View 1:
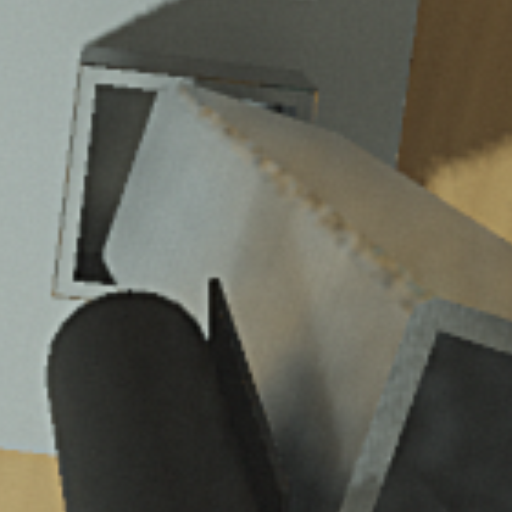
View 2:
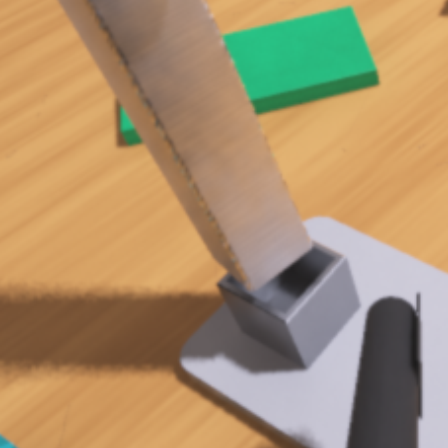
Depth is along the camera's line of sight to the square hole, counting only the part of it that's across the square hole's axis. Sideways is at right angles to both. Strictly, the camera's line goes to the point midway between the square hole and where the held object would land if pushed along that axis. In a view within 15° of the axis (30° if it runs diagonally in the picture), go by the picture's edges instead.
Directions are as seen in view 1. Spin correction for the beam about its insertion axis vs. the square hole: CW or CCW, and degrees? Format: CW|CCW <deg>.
CCW 12

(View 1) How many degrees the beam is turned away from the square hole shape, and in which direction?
12° clockwise

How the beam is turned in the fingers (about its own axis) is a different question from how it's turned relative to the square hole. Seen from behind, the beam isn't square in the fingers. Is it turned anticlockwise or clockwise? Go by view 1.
clockwise

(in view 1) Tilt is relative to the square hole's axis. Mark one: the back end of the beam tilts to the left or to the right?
right

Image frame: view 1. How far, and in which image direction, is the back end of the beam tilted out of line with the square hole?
5° to the right

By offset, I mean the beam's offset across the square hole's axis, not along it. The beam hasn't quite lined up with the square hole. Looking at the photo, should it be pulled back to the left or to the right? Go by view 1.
It should be pulled back to the left.
